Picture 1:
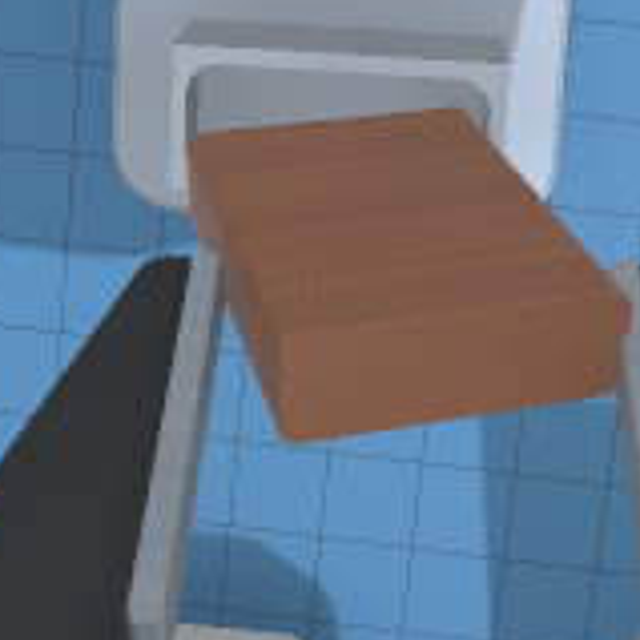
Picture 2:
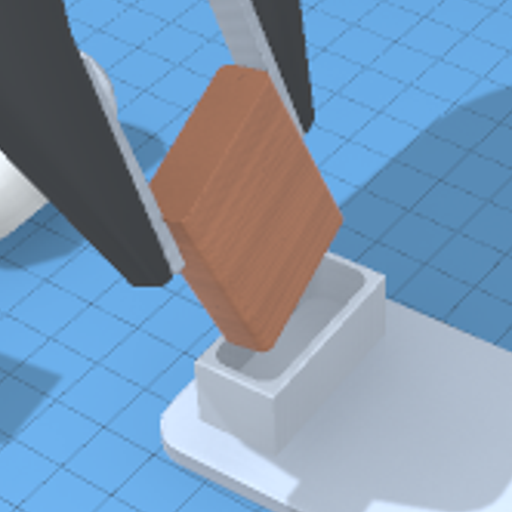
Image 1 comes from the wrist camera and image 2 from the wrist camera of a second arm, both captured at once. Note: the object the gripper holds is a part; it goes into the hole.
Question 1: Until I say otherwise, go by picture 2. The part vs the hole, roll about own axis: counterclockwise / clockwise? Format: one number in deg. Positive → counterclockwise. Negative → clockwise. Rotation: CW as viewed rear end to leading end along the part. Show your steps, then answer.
Across its leading end, its midline runs from [245, 348] to [323, 209]
Matched to the hole, that would run from [241, 347] to [327, 210]
So it's rolled about 3° counterclockwise
So: +3
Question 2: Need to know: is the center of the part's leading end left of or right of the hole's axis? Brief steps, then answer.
Leading end at [285, 277], hole at [292, 316]
Gap along the axis ≈ 7.5 mm
Pushed straight in, it lands at [286, 313]
Its miss has a component of 5.5 px left
Scale that way ≈ 6.48 px/mm
Offset = 5.5 / 6.48 = 0.8 mm
So: left
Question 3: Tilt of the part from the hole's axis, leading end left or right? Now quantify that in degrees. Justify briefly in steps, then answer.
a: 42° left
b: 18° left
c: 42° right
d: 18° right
Leading end at [285, 277]
30 mm back along its center line: [211, 155]
If it were straight, that would be at [278, 116]
The difference has a component of 67.6 px left
At about 7.28 px/mm, that's 67.6 / 7.28 = 9.3 mm
Its rear end leans asin(9.3 / 30) = 18° that way, so its leading end points right
So: d
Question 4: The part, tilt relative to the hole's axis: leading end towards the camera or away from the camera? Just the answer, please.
away
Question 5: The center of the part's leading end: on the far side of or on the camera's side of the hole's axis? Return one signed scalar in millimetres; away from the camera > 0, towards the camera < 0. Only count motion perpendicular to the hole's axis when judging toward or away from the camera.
+0.6
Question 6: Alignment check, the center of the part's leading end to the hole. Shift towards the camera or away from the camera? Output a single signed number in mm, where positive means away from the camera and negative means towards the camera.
-0.6
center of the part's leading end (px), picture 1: [331, 163]
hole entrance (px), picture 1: [335, 130]
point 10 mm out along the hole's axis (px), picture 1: [329, 160]
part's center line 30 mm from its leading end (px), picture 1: [443, 342]
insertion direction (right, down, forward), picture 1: [0.06, -0.17, 0.98]
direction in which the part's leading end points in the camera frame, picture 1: [-0.27, -0.32, 0.91]
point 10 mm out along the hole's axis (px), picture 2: [290, 267]
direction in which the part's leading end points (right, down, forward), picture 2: [0.31, 0.47, 0.83]
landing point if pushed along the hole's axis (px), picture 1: [335, 140]
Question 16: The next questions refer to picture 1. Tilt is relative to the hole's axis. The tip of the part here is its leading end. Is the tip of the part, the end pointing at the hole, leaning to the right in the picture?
No
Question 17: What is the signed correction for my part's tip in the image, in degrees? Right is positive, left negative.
20°
